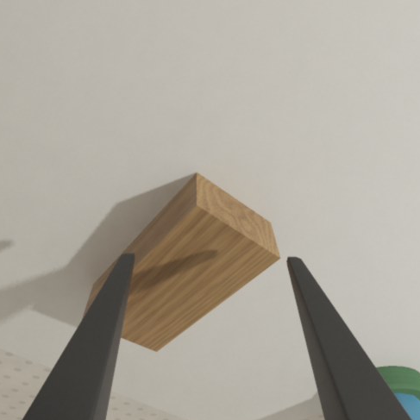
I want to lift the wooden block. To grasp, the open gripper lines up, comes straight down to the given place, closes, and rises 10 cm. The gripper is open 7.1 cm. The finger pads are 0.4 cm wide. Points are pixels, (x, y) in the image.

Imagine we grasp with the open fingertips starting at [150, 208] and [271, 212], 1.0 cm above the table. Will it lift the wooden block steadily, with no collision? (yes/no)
no
